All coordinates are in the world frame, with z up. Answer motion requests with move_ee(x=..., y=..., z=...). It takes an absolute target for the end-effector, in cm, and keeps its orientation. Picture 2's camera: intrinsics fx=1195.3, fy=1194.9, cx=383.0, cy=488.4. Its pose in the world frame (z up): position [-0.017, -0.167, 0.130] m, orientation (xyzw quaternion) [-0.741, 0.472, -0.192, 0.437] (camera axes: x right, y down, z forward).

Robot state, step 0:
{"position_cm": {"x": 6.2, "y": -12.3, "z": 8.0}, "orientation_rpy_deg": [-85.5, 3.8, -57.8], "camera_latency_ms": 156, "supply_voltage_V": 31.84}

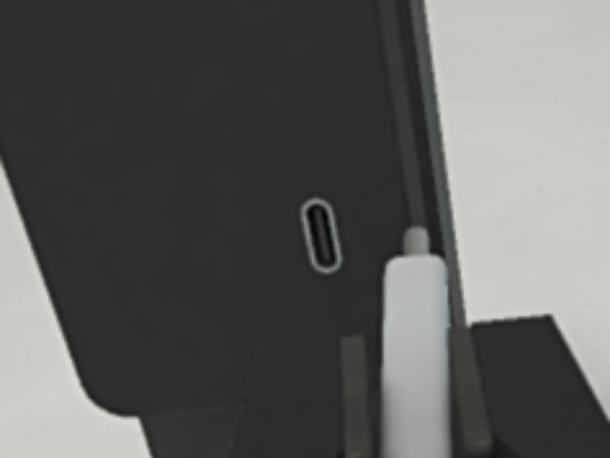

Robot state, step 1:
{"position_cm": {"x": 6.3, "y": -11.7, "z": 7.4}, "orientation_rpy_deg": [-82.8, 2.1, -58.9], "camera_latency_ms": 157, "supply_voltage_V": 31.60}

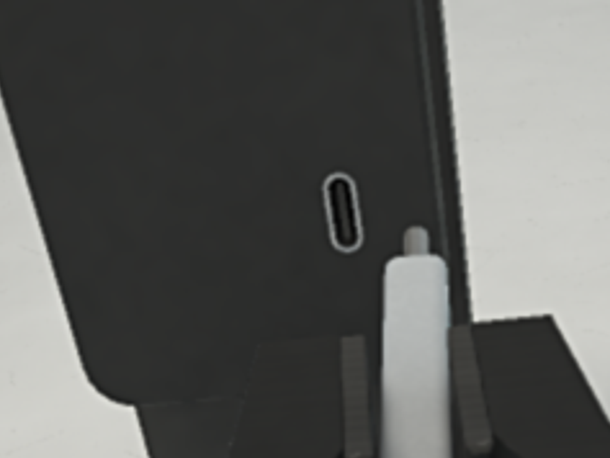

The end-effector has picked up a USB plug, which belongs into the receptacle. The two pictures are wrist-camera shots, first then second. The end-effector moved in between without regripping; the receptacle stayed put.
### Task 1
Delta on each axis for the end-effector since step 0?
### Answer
{"x": 0.1, "y": 0.6, "z": -0.6}
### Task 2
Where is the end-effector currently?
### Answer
{"x": 6.3, "y": -11.7, "z": 7.4}
